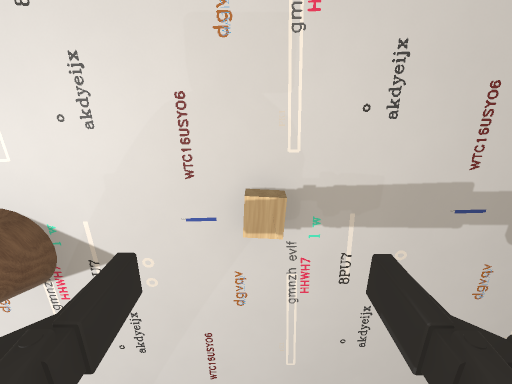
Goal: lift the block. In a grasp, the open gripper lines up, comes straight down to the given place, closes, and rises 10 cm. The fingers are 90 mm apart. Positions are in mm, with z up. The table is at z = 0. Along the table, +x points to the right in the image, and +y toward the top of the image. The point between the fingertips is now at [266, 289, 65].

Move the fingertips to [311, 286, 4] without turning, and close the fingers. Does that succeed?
No

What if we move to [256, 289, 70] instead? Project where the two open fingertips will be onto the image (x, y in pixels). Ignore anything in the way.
[106, 281] and [346, 282]

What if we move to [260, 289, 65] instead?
[123, 273] and [352, 274]

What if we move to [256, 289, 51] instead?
[130, 253] and [332, 254]
